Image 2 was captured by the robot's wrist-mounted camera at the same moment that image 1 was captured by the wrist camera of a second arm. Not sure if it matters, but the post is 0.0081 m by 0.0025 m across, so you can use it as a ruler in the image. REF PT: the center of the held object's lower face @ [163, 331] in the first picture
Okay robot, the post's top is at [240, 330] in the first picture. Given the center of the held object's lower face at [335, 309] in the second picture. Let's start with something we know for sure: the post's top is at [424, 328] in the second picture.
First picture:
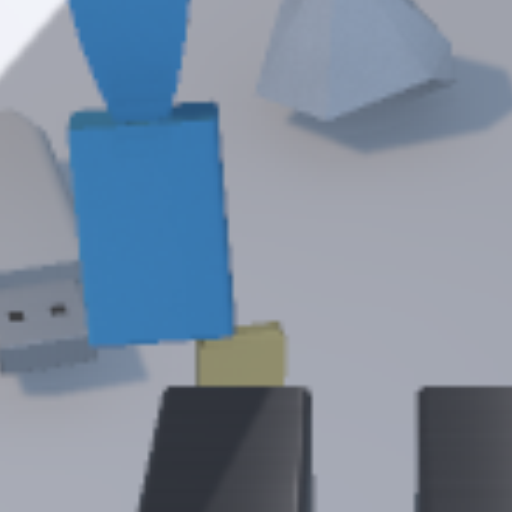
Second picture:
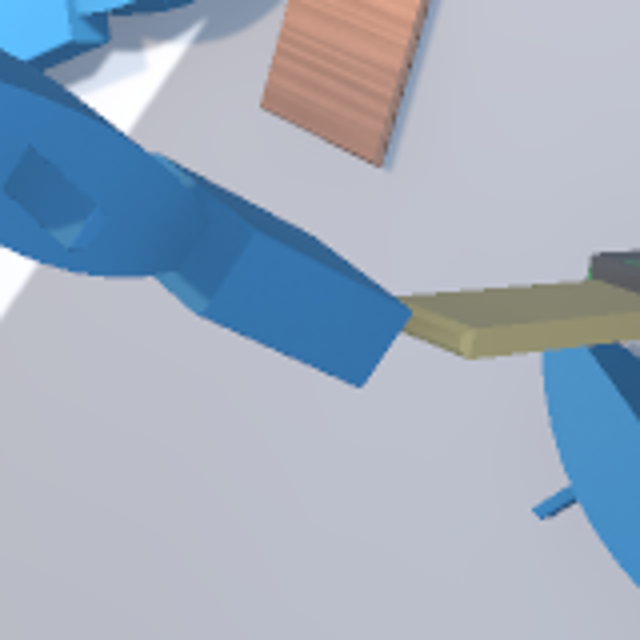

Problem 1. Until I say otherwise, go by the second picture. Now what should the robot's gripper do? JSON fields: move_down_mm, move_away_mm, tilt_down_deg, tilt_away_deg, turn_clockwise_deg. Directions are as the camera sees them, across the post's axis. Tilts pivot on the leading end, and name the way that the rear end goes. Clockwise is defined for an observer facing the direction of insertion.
{"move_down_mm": 2.1, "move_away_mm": -7.1, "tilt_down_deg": 19, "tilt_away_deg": 8, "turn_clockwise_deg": -13}
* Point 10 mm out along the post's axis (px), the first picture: [241, 243]
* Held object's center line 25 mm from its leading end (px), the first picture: [138, 61]
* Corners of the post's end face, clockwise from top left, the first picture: [202, 331], [274, 321], [277, 329], [205, 339]
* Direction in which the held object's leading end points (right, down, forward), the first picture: [0.06, 0.95, 0.31]
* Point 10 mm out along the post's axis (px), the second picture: [336, 337]
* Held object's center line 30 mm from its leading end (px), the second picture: [85, 186]
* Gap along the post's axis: 1.8 mm
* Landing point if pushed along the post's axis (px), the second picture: [351, 308]
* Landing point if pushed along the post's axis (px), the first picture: [163, 346]

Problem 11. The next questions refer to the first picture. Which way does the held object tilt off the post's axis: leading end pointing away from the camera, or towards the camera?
Towards

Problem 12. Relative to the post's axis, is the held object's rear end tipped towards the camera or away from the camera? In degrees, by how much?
Away, 20°

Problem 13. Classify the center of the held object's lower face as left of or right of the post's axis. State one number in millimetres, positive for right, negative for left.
-7.1

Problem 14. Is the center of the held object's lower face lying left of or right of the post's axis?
Left
